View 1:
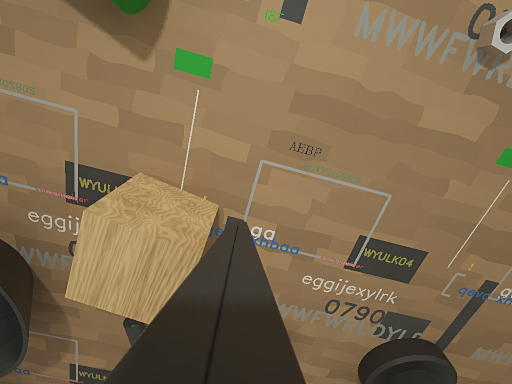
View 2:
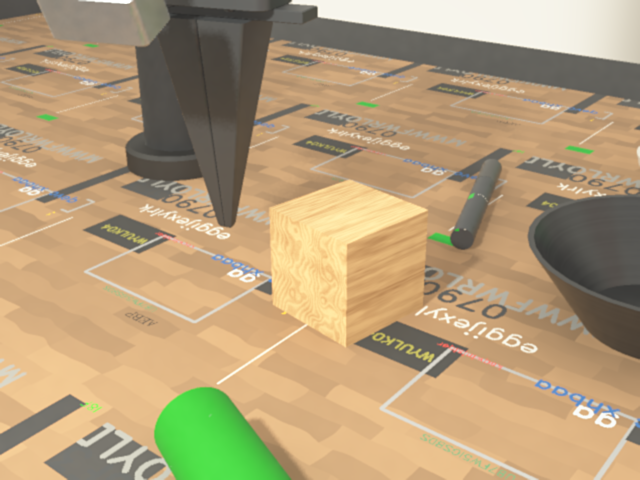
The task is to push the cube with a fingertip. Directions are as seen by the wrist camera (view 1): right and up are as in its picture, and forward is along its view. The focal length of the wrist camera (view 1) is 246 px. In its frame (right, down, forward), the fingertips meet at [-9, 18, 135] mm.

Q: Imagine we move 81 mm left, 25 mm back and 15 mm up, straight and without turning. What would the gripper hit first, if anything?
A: Nothing

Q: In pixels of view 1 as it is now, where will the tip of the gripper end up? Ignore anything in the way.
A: [54, 197]

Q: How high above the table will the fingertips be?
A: 73 mm

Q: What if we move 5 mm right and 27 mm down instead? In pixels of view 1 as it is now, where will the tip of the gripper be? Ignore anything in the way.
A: [248, 272]
